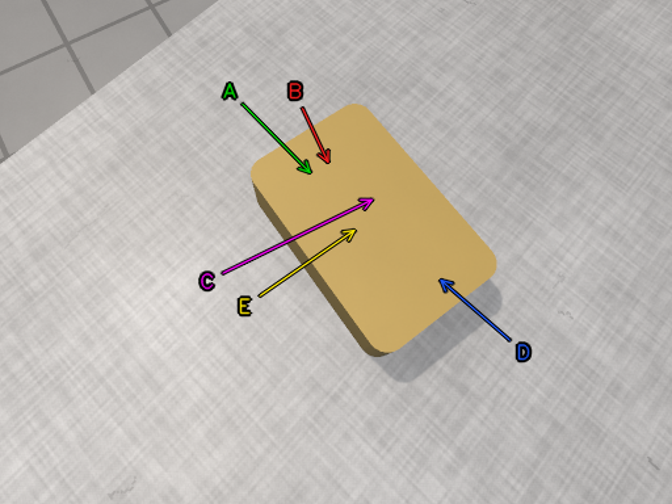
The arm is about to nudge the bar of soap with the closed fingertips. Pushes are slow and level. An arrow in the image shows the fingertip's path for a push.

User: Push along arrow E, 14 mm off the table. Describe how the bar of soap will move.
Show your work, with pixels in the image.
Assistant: The push goes from (259, 295) to (354, 230).
In the image, it goes mostly right.
The center of mass is at (365, 226).
The push's line passes through the center of mass.
Pushing right, through the center of mass, slides it with almost no turn.
Answer: It slides along with almost no turn.
